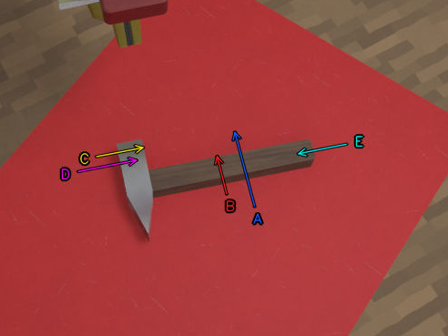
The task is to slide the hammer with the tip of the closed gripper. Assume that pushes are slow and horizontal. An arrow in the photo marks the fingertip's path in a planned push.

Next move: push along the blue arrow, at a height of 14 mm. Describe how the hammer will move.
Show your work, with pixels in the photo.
The push goes from (254, 206) to (234, 132).
In the photo, it goes mostly up.
The center of mass is at (146, 180).
The push's line passes right of the center of mass.
Pushing up, right of the center of mass, turns it counterclockwise.
Answer: It slides, and turns counterclockwise by about 30° (seen from above).
